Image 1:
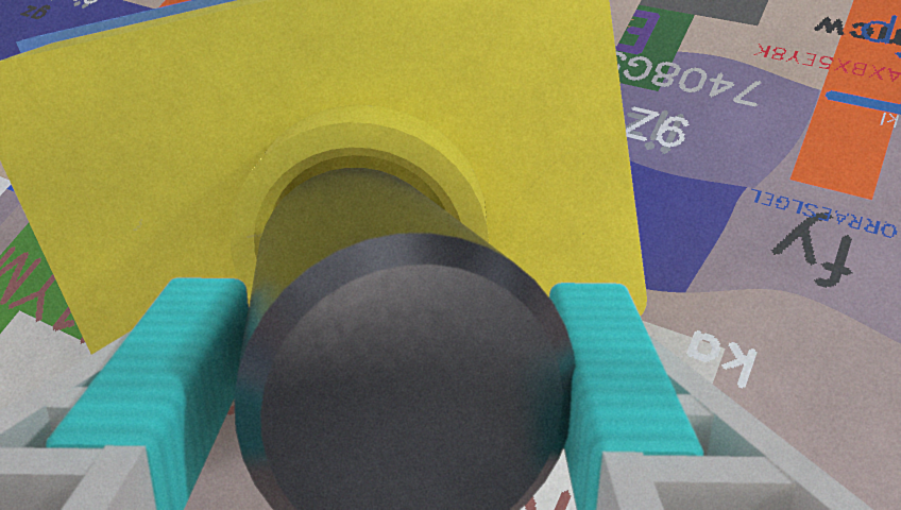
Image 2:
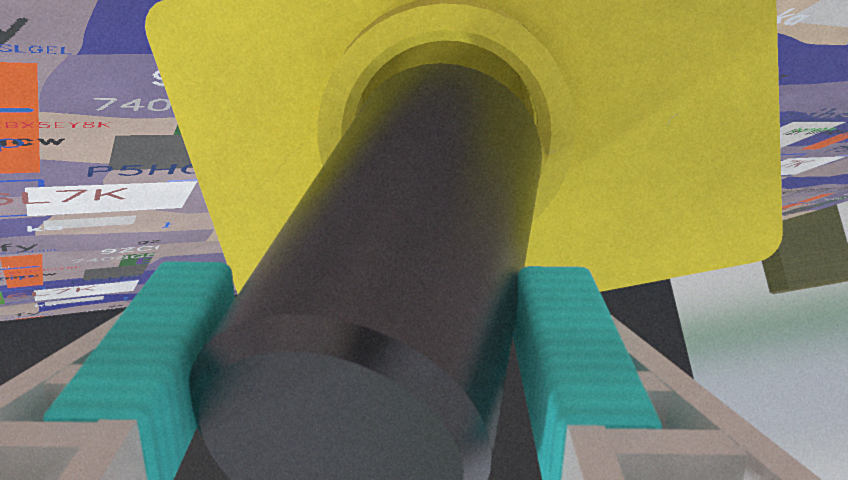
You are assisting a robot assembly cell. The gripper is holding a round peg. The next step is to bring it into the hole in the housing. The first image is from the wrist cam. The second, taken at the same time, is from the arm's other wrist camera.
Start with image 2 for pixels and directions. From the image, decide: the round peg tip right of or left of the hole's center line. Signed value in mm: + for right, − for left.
0.2

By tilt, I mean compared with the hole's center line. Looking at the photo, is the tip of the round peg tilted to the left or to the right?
To the right.

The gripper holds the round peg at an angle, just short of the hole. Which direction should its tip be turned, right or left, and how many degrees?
Left, 13 degrees

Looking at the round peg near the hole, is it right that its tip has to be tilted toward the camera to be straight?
No

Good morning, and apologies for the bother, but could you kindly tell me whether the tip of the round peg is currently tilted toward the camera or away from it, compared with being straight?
Toward
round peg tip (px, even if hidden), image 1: (354, 260)
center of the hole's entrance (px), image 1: (359, 249)
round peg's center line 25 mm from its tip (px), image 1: (373, 305)
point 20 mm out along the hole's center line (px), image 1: (342, 312)
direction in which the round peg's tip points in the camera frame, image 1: [-0.20, -0.20, 0.96]
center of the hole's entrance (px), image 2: (446, 138)
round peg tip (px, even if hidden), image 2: (448, 147)
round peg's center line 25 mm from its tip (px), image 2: (410, 245)
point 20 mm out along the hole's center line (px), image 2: (450, 179)
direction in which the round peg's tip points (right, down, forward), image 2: [0.21, -0.56, 0.80]
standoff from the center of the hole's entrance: 4.5 mm
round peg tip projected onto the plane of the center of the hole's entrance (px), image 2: (447, 139)
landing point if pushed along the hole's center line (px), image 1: (357, 248)

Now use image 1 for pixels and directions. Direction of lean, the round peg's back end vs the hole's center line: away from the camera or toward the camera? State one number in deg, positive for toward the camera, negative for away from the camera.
15

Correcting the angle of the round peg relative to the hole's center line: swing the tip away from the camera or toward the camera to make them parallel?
toward
